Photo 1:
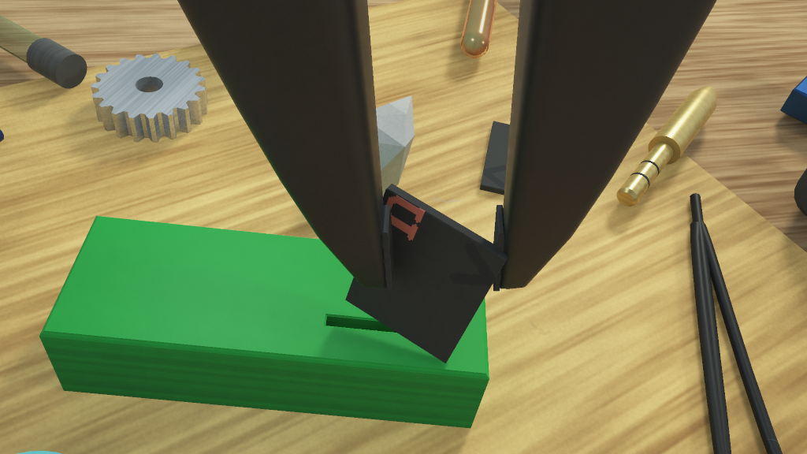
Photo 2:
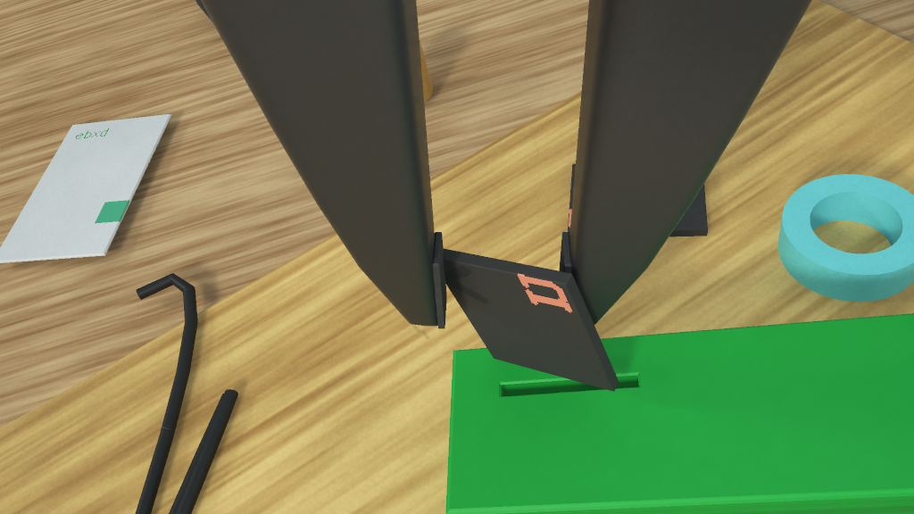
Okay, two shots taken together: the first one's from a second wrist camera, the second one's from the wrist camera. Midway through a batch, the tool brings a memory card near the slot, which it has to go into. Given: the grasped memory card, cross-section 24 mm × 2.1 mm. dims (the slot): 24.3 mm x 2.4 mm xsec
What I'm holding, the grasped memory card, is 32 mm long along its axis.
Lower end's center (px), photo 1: (396, 328)
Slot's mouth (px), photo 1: (385, 325)
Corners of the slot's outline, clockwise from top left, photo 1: (327, 315), (443, 326), (443, 336), (325, 324)
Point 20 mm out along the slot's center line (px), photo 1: (395, 263)
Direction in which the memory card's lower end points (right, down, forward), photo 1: [-0.27, 0.68, 0.68]
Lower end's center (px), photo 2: (553, 369)
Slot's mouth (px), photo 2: (568, 384)
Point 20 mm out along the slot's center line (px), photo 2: (557, 318)
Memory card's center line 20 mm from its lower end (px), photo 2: (520, 308)
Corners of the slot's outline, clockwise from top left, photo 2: (500, 383), (637, 373), (639, 385), (500, 395)
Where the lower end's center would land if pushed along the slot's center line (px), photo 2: (555, 376)
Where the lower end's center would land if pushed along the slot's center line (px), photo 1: (395, 334)

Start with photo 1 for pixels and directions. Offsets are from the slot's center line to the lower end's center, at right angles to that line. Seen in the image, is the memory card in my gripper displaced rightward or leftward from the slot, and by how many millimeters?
Rightward, 2 mm

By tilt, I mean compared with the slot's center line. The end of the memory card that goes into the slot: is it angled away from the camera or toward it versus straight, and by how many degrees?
Toward the camera, 3°

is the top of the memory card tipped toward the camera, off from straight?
no

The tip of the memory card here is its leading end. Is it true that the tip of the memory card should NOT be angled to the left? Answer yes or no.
yes

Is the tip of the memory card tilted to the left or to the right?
The tip is tilted to the left.

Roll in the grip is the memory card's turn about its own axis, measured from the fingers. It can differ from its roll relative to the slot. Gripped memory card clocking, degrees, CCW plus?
-26°

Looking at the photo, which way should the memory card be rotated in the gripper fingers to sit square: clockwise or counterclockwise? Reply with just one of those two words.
counterclockwise

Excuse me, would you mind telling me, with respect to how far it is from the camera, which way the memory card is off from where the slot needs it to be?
Too near the camera

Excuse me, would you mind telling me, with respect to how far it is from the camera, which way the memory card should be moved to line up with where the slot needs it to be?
Farther from the camera

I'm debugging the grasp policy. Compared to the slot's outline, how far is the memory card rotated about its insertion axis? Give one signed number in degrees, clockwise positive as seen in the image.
26°

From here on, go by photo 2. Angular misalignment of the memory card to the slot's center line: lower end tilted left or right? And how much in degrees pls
10 degrees right
